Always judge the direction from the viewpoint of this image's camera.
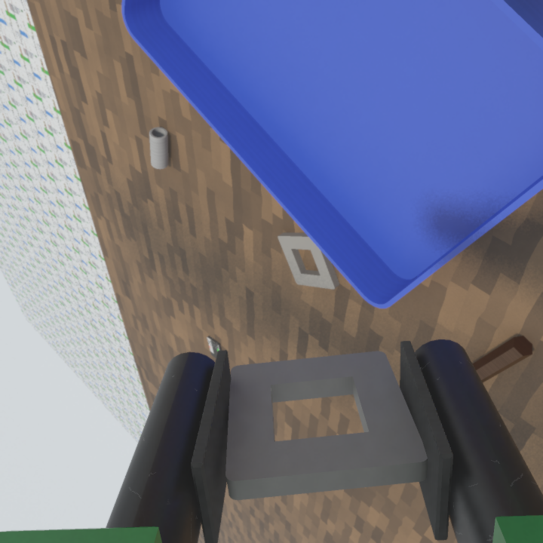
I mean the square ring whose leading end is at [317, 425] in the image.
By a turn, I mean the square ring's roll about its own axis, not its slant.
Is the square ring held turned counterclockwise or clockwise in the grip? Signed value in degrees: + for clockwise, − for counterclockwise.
-4
